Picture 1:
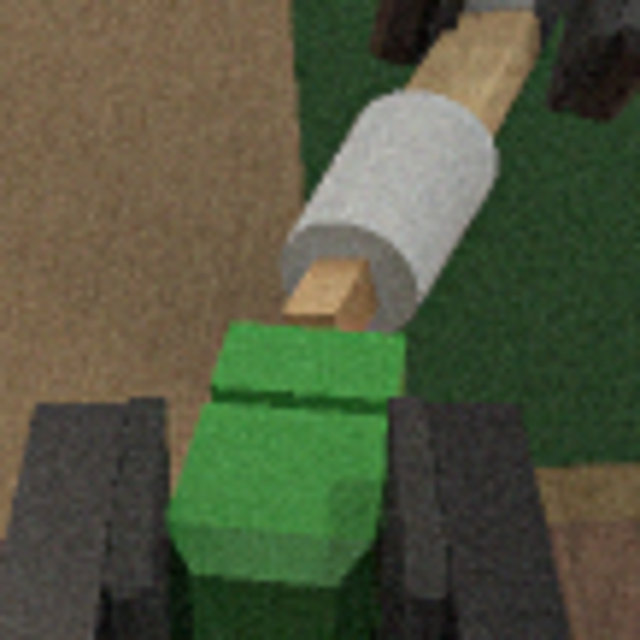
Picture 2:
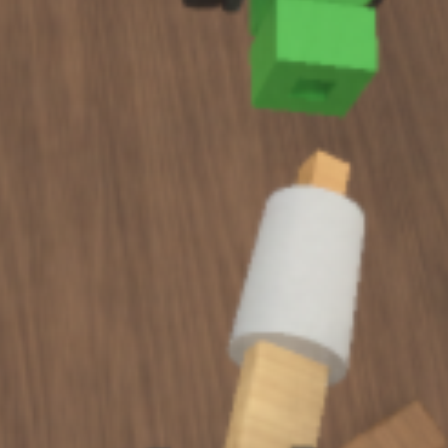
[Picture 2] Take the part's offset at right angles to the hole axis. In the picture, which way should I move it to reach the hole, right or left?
left
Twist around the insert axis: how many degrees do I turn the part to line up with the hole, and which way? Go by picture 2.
12°, counterclockwise
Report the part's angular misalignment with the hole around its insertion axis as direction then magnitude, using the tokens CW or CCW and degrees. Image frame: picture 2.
CW 12
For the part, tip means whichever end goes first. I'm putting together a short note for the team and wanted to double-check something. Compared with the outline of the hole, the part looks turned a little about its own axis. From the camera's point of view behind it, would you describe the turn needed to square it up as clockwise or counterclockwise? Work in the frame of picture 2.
Counterclockwise
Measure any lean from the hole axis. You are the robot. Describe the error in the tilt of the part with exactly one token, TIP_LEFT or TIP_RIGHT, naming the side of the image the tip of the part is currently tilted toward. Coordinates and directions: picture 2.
TIP_RIGHT
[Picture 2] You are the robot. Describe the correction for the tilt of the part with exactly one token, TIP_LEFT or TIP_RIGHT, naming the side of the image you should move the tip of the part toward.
TIP_LEFT
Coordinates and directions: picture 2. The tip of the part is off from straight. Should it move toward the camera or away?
toward
